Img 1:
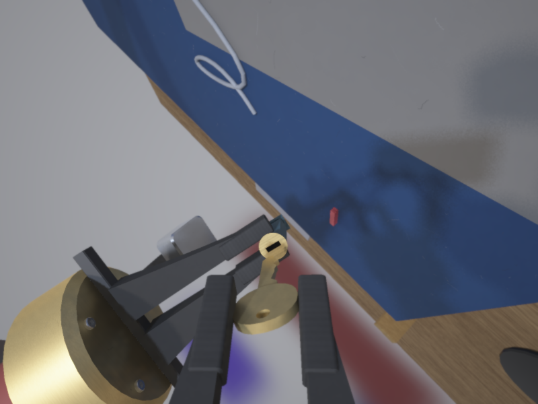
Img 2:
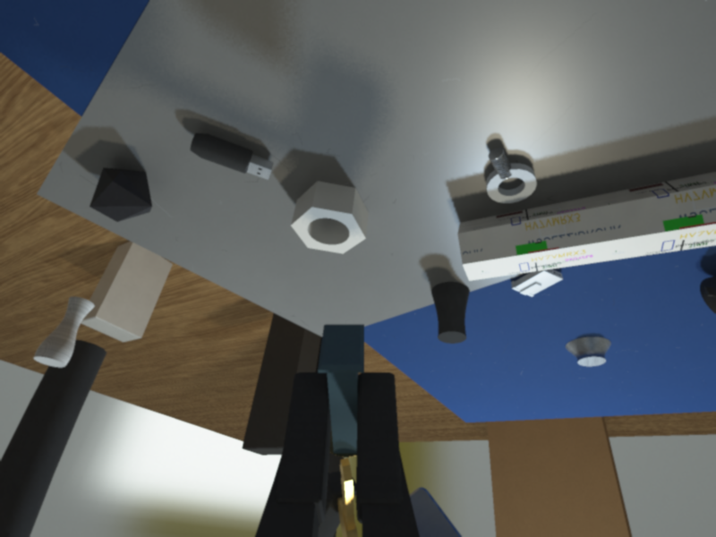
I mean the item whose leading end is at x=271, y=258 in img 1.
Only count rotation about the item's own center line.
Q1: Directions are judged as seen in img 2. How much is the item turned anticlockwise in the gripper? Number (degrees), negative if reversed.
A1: -16.0
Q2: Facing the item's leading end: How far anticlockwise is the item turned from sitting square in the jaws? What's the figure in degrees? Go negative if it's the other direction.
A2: -16.0
